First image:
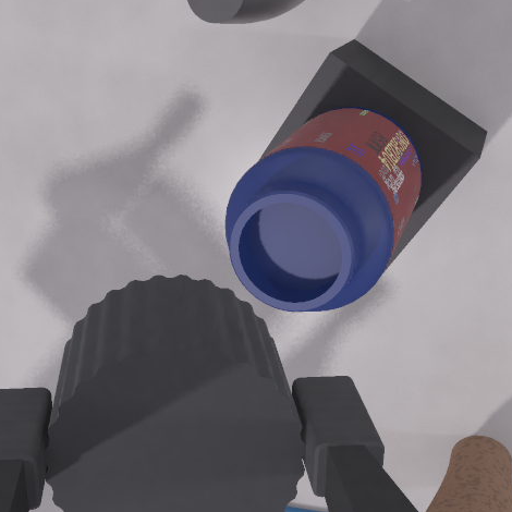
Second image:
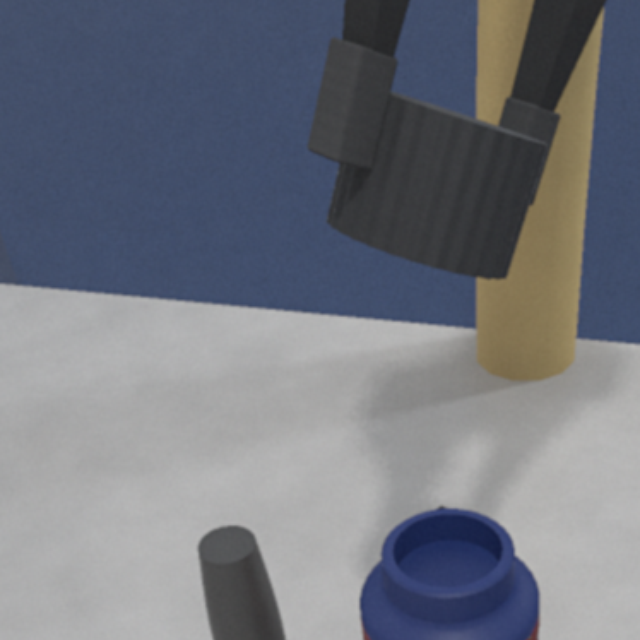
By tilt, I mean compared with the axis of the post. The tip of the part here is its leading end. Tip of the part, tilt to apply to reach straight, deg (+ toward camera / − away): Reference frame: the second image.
-17°
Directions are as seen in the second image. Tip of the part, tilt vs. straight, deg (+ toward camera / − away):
17°
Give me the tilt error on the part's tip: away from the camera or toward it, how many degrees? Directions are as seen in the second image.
Toward the camera, 17°
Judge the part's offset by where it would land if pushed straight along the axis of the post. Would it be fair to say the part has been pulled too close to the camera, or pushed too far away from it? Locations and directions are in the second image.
pushed
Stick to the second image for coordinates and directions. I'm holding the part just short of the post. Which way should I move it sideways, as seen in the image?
Right.
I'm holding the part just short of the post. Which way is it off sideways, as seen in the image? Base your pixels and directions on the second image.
Left.
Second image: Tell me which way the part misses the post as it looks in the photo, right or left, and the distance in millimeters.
Left, 4 millimeters
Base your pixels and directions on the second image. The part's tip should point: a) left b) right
b
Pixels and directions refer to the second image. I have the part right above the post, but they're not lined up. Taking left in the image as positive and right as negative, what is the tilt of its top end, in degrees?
-19°
